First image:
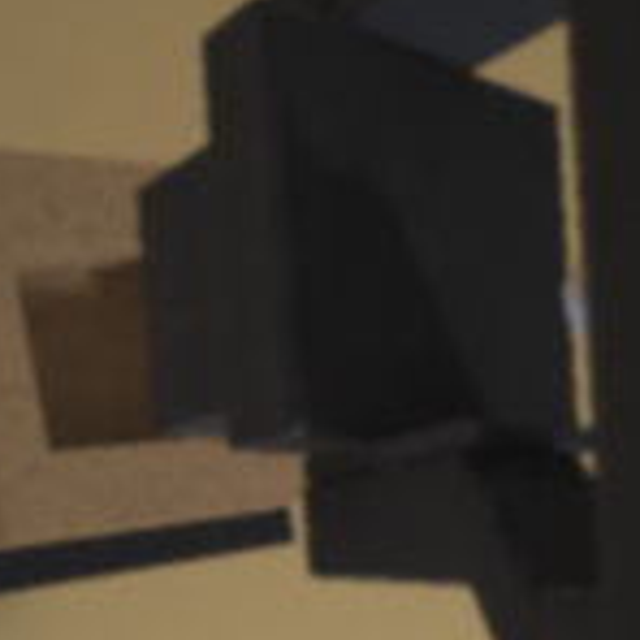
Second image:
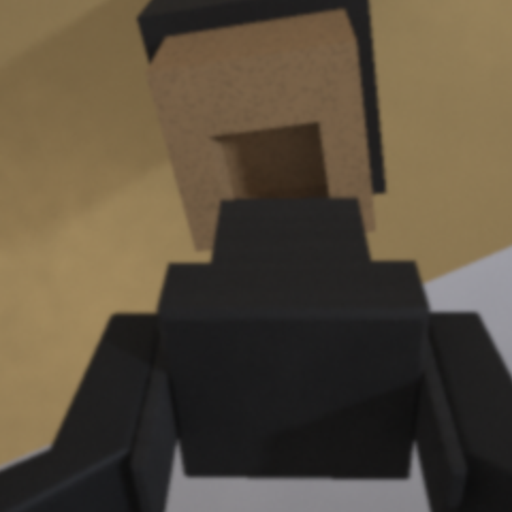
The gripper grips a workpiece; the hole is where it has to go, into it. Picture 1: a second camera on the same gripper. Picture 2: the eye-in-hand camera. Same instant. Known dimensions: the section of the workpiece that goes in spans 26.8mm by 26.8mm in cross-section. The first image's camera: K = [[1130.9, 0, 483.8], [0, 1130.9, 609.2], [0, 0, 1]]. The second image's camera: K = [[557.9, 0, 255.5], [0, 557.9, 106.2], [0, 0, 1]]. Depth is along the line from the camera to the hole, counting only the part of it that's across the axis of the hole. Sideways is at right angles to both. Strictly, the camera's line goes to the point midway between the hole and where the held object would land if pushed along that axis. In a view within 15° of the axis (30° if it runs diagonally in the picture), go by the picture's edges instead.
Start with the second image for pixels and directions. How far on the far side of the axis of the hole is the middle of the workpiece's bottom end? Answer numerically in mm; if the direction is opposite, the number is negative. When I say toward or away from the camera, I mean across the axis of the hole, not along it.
-0.8

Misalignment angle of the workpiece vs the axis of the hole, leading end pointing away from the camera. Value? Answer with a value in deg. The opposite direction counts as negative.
0.0

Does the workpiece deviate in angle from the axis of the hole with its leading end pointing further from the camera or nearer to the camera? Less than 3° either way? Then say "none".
none

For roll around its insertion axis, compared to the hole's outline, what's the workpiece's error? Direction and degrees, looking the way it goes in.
Clockwise 7.4°

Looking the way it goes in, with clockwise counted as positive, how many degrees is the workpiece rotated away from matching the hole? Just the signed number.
+7.4
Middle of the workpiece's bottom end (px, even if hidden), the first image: (245, 328)
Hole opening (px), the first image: (126, 343)
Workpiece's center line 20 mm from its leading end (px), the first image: (346, 288)
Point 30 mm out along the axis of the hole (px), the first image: (244, 290)
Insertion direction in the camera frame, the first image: [-0.69, 0.04, 0.73]
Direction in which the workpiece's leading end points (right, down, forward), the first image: [-0.69, 0.04, 0.73]
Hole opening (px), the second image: (272, 176)
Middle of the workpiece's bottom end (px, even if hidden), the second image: (290, 248)
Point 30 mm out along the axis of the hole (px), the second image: (270, 255)
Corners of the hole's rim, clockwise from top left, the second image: (208, 136), (318, 121), (332, 213), (229, 225)
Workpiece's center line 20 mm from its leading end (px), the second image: (291, 324)
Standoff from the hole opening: 28.6 mm
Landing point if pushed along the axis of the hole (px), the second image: (288, 173)
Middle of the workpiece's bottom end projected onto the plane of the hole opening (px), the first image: (133, 373)
